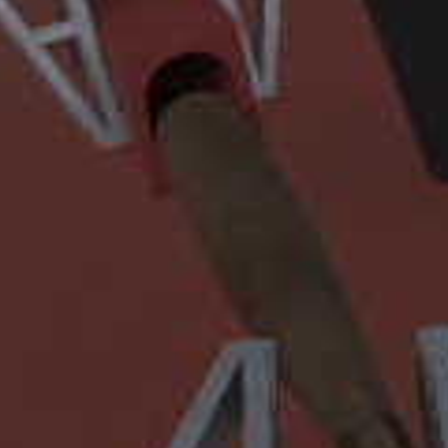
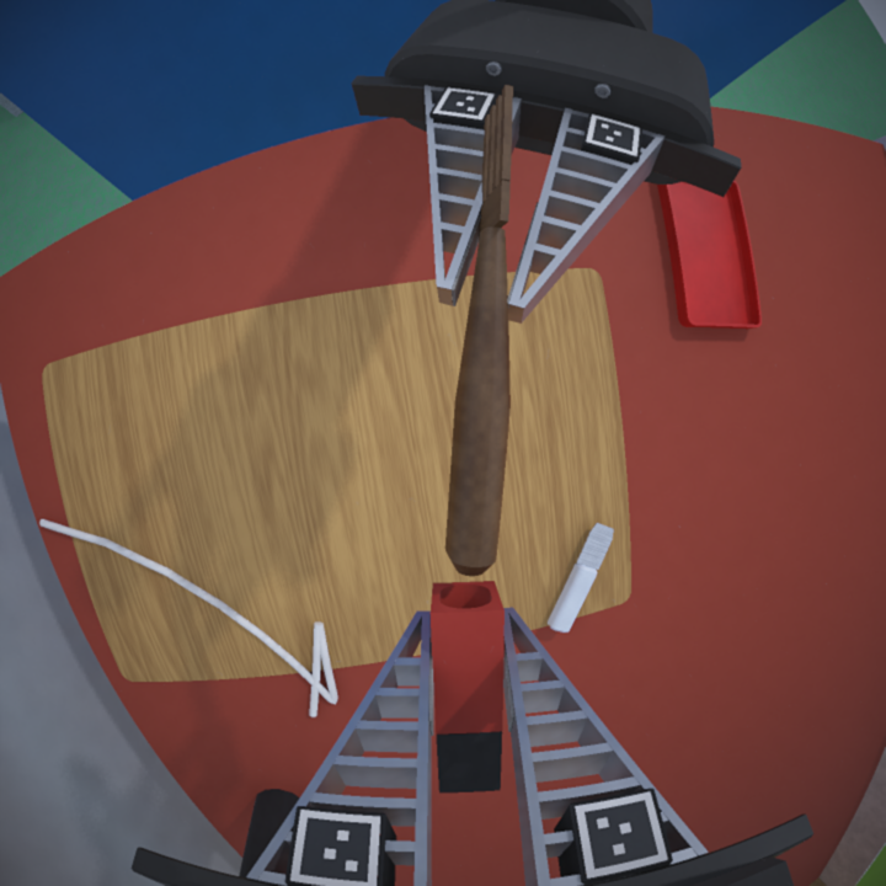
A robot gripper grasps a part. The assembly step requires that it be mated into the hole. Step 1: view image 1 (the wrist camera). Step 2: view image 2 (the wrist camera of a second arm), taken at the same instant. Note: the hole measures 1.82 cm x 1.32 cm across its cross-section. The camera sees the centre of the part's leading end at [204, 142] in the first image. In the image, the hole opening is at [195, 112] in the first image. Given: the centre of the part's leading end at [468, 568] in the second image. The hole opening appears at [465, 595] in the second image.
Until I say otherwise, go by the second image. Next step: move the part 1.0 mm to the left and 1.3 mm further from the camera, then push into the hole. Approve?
No. That move goes the wrong way. Swing the part's back end 6° to the left and 7° further from the camera, pivoting on its leading end. Roll it 11° clockwise, as seen from its back end. Move the part 1.0 mm to the left and 1.3 mm nearer to the camera. Then push it straight in.
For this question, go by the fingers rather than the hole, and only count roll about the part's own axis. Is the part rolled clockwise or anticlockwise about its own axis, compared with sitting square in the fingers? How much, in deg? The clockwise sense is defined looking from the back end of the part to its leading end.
Anticlockwise, 21°
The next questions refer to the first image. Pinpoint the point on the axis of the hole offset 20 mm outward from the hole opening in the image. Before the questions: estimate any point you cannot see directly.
[239, 170]
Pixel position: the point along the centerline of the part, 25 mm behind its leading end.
[238, 205]
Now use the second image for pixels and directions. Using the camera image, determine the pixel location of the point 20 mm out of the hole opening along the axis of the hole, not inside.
[463, 520]
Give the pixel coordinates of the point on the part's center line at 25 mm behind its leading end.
[476, 473]
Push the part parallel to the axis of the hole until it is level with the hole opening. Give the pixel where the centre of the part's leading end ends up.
[469, 593]
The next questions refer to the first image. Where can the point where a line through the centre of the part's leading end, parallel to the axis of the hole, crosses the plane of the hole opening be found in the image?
[189, 123]
